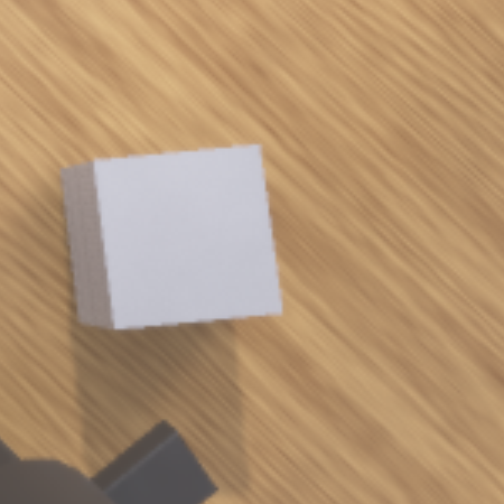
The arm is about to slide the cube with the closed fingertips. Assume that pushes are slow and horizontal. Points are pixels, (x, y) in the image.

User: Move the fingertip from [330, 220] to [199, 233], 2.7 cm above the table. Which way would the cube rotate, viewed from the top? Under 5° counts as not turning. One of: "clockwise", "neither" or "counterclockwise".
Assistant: neither
